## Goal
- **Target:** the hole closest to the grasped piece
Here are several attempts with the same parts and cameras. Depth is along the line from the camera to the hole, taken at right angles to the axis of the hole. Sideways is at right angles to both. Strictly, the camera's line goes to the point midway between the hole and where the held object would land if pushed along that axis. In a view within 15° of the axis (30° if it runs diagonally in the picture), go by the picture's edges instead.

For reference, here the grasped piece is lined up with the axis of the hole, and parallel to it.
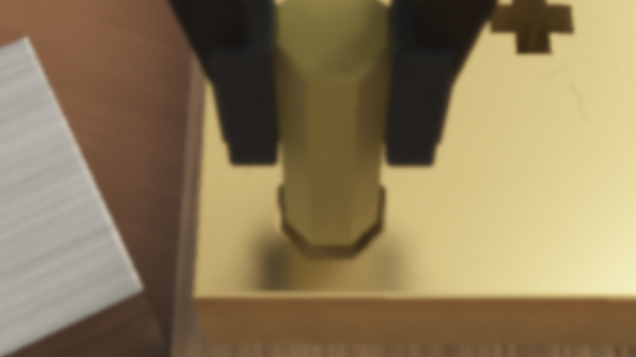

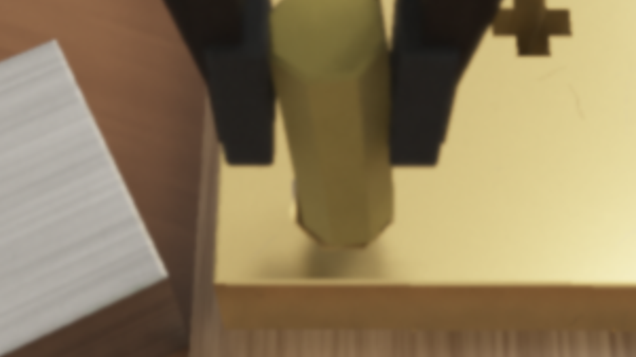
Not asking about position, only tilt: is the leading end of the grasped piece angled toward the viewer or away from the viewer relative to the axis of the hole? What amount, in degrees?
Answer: 0°

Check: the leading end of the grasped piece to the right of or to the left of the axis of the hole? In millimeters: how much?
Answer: 0.7 mm right

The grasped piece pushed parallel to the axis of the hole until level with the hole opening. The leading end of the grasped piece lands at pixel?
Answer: [346, 232]

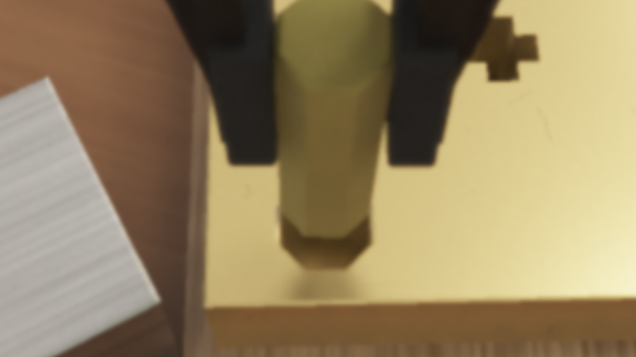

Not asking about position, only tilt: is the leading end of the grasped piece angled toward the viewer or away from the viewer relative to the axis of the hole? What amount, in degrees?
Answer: 3° away

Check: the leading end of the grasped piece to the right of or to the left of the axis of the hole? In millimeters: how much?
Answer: 0.0 mm

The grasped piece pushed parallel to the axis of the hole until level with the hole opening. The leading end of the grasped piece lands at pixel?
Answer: [325, 250]

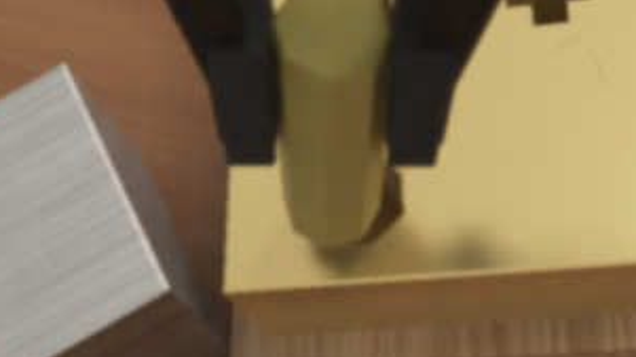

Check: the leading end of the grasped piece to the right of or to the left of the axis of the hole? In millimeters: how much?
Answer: 3.4 mm left

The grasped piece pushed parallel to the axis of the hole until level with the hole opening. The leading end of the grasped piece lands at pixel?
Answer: [338, 216]

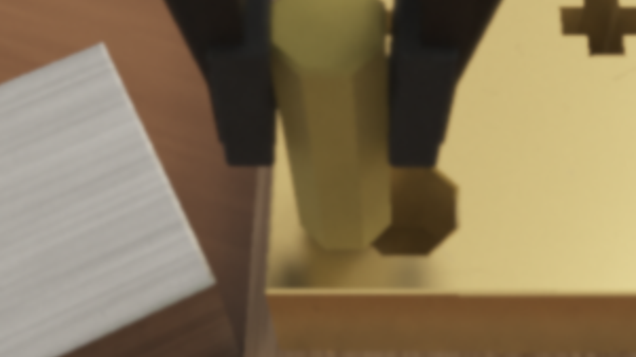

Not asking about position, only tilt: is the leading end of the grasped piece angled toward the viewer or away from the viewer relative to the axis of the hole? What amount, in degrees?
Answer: 2° away

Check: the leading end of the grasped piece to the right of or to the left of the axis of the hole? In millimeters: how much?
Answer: 9.1 mm left

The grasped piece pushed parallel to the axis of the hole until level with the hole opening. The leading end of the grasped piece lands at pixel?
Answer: [345, 210]

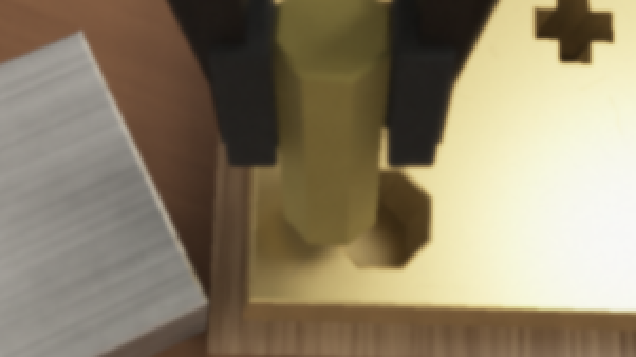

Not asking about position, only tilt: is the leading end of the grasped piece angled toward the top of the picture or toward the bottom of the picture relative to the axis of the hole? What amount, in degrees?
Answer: 11° down

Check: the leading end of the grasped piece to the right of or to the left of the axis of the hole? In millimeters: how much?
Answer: 9.0 mm left

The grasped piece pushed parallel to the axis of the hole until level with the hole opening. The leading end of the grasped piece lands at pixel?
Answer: [326, 215]

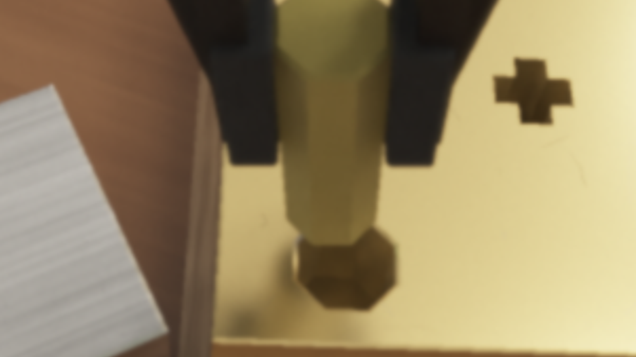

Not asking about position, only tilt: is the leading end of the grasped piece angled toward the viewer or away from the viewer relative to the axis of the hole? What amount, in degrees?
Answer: 6° away

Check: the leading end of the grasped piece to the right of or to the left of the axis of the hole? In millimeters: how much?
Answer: 4.3 mm left

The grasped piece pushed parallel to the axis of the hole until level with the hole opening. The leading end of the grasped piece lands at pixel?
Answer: [325, 236]

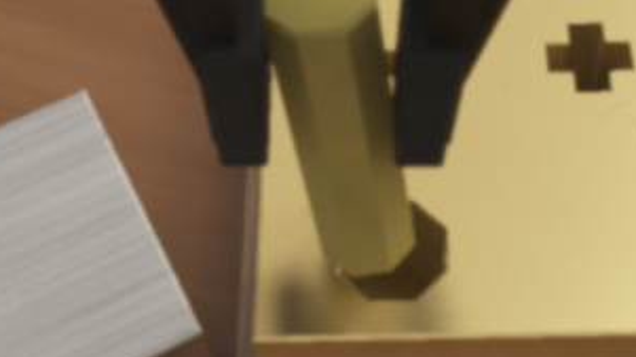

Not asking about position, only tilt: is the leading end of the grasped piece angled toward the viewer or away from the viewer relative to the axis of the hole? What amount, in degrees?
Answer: 7° toward

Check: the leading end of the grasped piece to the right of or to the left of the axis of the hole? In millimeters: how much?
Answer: 3.6 mm left

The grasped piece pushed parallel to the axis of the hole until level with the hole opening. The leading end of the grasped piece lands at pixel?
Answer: [368, 244]
